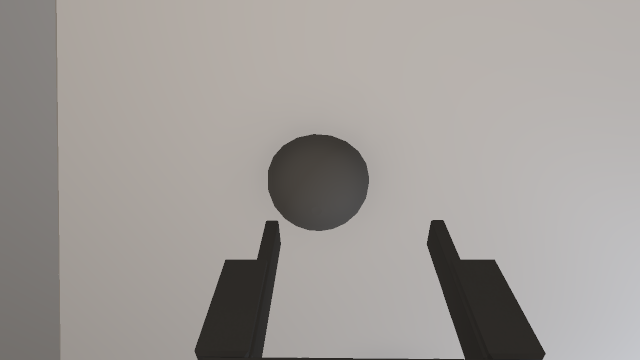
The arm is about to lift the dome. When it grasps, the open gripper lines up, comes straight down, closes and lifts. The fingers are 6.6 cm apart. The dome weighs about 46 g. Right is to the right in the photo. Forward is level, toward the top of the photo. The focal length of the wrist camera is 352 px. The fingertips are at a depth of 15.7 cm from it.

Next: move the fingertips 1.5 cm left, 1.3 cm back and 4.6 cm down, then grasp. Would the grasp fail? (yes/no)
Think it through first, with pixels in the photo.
Open fingertips: (264, 196) and (378, 196)
Their height above the table: 3.0 cm
Way in: clear.
The fingers overlap it by 0.3 cm from their tips.
They meet a corner or a slope.
That's too steep for friction to hold.
Answer: yes
